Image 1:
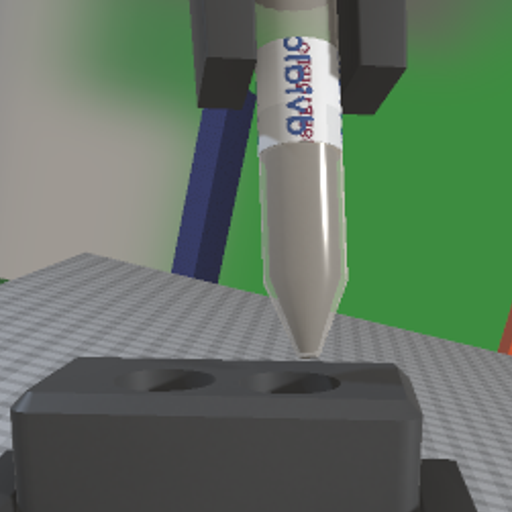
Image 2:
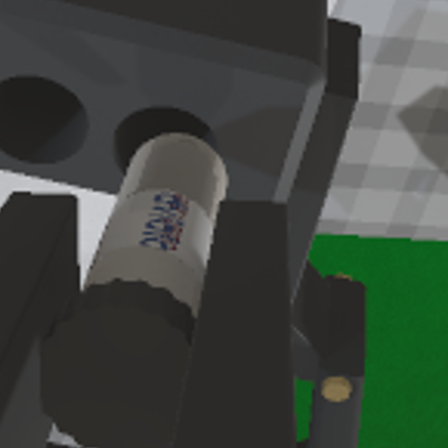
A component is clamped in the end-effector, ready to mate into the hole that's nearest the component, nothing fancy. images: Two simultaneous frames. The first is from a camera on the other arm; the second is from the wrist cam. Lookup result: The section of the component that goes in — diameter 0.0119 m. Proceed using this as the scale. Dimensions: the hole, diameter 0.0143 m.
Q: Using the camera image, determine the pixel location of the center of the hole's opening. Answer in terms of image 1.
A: [290, 382]
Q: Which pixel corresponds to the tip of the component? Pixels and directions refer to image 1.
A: [308, 357]
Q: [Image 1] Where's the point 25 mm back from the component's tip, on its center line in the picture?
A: [301, 182]
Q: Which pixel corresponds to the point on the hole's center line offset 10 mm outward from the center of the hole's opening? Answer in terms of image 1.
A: [290, 310]
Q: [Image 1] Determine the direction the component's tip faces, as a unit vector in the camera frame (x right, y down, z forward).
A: [0.04, 1.00, -0.04]
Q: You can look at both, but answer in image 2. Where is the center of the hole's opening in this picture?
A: [165, 150]
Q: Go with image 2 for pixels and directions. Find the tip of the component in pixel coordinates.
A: [186, 149]
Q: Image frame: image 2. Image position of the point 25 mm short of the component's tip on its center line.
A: [163, 227]
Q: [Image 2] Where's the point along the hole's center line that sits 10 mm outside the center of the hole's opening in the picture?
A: [156, 199]
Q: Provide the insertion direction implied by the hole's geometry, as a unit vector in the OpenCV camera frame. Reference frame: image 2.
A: [0.05, -0.58, 0.81]
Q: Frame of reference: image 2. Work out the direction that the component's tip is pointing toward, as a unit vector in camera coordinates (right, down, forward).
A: [0.04, -0.32, 0.95]
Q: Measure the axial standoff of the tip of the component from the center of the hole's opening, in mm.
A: 2.9
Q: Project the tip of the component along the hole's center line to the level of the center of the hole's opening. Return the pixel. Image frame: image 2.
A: [188, 135]
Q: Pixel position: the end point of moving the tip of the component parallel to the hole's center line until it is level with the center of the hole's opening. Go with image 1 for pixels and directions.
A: [308, 377]
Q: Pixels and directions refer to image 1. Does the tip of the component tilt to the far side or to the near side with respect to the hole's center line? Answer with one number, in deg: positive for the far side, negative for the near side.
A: -17
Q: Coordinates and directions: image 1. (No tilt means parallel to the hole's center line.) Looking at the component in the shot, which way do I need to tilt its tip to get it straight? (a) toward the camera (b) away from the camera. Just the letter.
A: b
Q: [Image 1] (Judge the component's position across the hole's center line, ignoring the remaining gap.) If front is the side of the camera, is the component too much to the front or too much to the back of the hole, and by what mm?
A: Too much to the back, 3.1 mm.
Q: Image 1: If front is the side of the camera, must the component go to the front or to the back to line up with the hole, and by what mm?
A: To the front, 3.1 mm.
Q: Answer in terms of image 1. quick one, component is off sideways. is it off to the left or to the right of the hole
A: to the right
